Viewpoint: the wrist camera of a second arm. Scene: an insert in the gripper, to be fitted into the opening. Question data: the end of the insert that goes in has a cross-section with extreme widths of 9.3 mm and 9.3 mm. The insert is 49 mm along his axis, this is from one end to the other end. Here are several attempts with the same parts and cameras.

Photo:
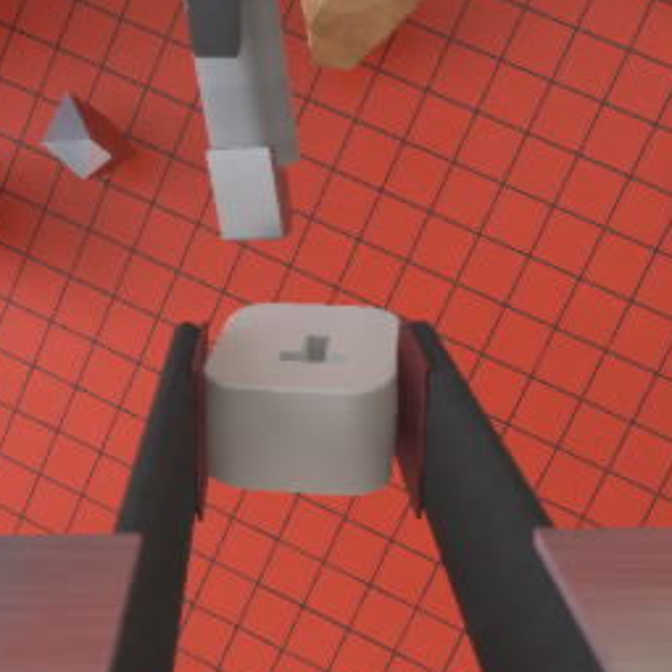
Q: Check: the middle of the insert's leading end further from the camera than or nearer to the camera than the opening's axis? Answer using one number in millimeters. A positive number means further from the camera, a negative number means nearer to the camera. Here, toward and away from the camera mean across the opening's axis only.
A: 0.2
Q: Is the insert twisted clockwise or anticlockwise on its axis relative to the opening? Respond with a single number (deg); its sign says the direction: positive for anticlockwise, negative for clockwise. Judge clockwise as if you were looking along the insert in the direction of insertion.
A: -17.7
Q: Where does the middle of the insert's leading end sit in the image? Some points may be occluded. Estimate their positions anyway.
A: (268, 229)
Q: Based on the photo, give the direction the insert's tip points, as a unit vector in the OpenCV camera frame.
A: [0.15, 0.90, 0.40]

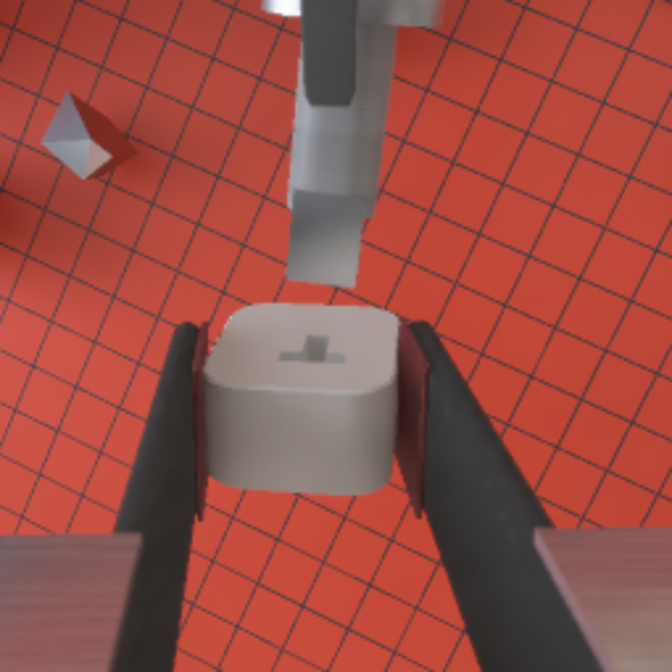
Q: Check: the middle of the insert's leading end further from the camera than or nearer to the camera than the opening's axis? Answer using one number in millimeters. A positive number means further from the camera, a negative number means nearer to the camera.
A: -1.6
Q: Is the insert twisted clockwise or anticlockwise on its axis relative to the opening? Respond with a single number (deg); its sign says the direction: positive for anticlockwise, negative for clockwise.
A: 0.0
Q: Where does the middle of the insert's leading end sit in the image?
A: (323, 274)
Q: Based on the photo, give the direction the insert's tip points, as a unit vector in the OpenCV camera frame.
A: [-0.08, 0.91, 0.40]

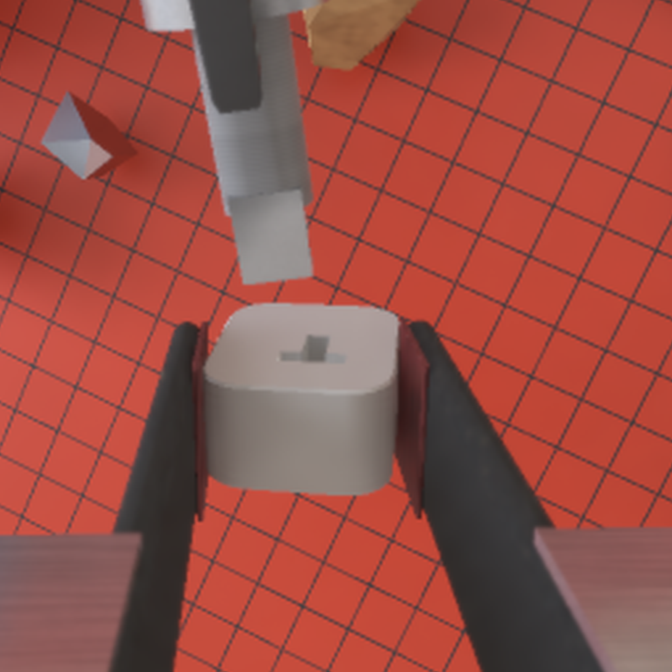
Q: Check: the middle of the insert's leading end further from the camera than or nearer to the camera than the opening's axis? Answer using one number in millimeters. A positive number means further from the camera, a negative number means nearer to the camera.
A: -2.5
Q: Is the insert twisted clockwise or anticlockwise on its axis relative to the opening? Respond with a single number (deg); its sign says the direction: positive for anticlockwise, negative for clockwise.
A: 7.2
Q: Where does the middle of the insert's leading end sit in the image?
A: (279, 267)
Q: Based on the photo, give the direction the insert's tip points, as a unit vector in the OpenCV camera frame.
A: [0.15, 0.86, 0.49]

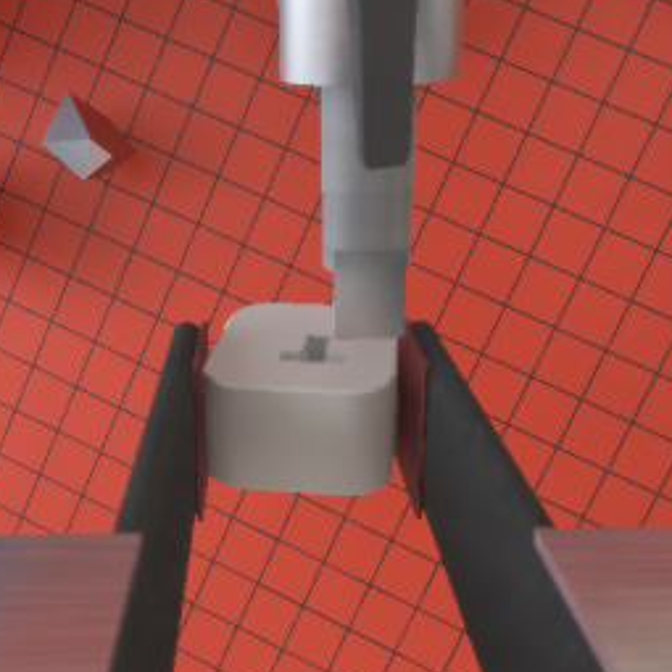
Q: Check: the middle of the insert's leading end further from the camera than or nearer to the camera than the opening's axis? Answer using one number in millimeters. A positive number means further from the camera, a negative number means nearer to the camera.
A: -3.7
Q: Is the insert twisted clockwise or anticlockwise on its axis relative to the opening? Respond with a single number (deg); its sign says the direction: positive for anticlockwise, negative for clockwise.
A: 10.9
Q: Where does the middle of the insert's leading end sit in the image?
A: (365, 326)
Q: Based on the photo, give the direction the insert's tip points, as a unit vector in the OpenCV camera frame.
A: [0.02, 0.91, 0.42]

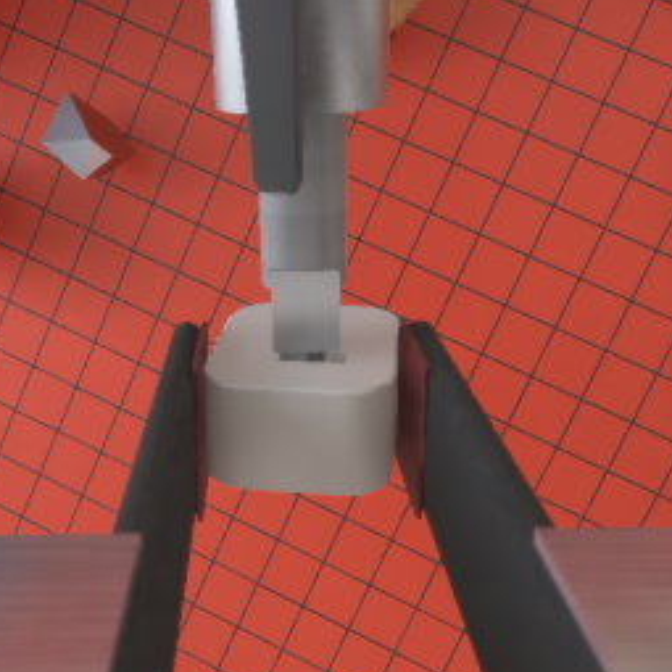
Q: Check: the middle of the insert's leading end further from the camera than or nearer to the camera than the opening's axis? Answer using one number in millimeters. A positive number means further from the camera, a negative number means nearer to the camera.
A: 0.1
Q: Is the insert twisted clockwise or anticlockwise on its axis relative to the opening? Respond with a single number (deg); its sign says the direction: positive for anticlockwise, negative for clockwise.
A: 9.2
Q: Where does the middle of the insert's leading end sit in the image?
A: (305, 340)
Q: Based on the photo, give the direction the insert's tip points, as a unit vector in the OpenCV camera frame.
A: [0.03, 0.90, 0.43]
